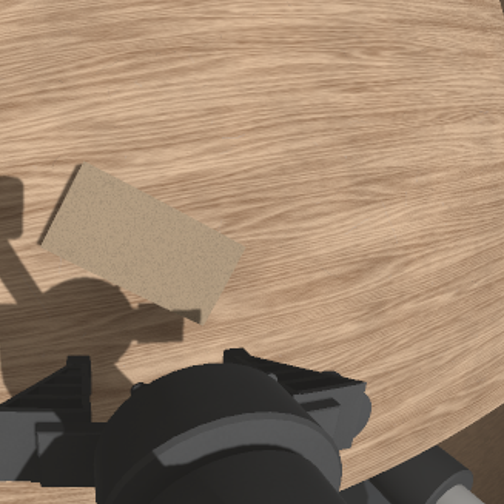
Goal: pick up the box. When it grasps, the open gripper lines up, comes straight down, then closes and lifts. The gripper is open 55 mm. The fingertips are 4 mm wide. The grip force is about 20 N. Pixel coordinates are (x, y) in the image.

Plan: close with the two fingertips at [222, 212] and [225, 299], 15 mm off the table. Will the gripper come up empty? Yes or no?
Yes
